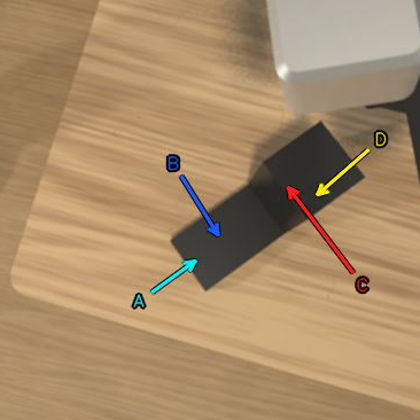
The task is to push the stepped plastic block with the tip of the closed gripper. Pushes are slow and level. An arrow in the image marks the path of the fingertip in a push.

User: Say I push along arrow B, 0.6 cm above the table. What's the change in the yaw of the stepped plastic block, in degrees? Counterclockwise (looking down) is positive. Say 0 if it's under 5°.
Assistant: 25
